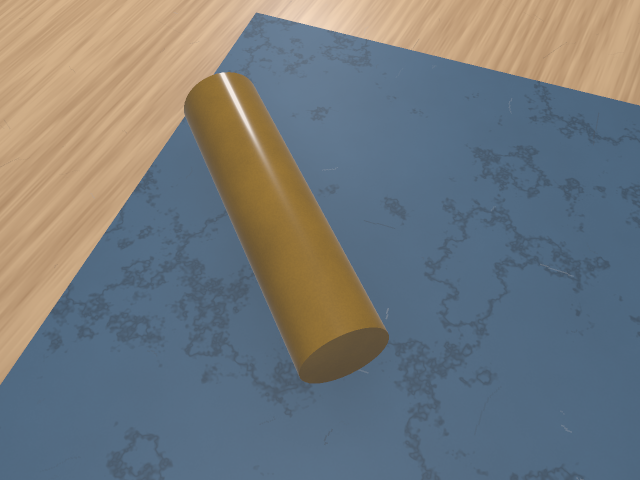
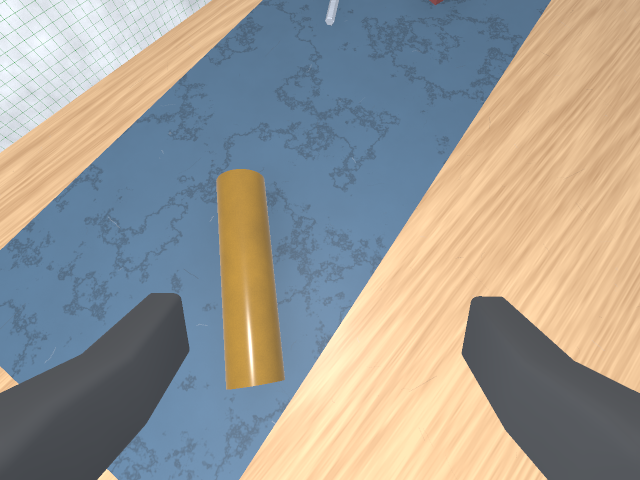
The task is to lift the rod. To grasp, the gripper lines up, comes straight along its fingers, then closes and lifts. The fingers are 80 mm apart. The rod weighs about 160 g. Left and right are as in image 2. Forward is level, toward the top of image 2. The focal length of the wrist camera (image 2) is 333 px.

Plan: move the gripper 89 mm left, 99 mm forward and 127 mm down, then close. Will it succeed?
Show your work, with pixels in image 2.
Open fingertips: (152, 205) and (258, 206)
Their height above the table: 35 mm
Way in: a finger hits the rod at (258, 219).
Answer: No.

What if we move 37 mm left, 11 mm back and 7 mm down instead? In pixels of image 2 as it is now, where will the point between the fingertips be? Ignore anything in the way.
(200, 368)

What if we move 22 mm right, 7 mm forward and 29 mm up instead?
(427, 278)
